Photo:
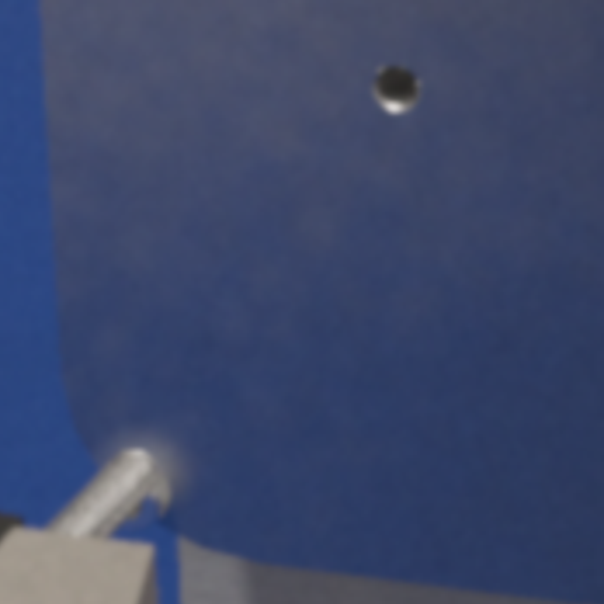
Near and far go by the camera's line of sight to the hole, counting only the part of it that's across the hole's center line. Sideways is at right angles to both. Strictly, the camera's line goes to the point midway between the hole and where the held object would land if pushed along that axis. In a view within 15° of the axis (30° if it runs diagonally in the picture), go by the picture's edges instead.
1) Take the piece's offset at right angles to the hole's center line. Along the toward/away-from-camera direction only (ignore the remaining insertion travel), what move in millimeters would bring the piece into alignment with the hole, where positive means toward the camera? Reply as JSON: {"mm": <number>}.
{"mm": 4.8}
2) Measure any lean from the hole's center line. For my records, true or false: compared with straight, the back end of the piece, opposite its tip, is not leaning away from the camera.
True
